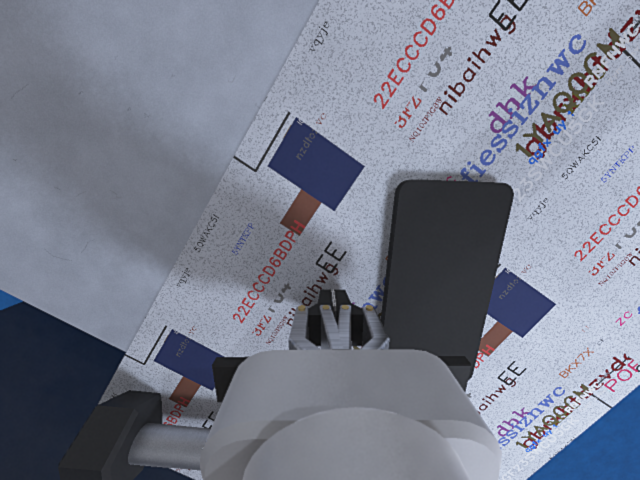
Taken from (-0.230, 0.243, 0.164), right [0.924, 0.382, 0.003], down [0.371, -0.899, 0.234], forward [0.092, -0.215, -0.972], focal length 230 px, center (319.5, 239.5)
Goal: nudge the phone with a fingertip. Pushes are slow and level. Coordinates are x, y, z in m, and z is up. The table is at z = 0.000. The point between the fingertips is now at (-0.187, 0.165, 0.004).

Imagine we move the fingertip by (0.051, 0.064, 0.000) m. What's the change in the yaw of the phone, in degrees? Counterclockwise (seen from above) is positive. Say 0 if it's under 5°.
-23
